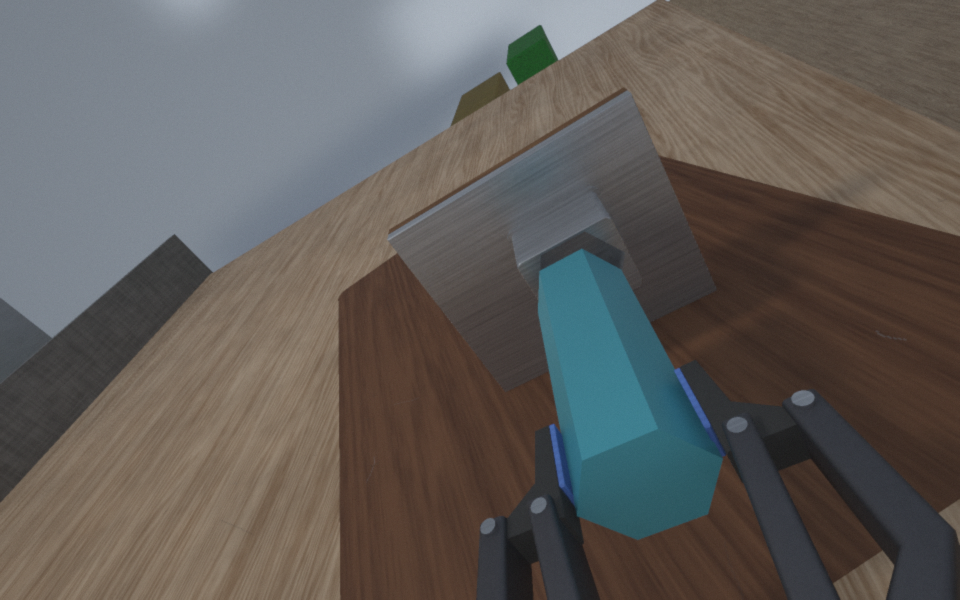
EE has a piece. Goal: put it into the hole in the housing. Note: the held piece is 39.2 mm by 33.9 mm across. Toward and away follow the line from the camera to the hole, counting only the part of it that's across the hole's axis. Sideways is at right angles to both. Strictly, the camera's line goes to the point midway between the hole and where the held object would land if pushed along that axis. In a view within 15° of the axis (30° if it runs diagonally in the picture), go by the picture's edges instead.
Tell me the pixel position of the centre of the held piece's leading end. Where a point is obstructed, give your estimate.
(578, 291)
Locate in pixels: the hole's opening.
(581, 275)
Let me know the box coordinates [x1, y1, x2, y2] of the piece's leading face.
[538, 251, 620, 328]
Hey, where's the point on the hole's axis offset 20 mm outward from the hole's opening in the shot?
(590, 298)
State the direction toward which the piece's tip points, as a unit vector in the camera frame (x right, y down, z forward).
[0.00, -0.48, 0.88]
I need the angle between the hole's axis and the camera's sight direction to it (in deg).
31
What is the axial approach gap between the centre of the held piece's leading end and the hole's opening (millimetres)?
12
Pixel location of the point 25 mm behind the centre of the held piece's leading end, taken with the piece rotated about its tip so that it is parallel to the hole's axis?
(590, 323)
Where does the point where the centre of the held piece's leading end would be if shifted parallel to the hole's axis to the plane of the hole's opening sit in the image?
(573, 277)
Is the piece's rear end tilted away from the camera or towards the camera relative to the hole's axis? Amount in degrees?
3° towards
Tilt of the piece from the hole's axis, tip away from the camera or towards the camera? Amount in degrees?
3° away
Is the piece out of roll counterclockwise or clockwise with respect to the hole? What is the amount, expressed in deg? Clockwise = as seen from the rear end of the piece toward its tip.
0°
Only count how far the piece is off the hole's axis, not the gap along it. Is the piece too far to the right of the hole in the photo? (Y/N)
N
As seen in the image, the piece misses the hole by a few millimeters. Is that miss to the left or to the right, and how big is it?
To the left, 3 mm
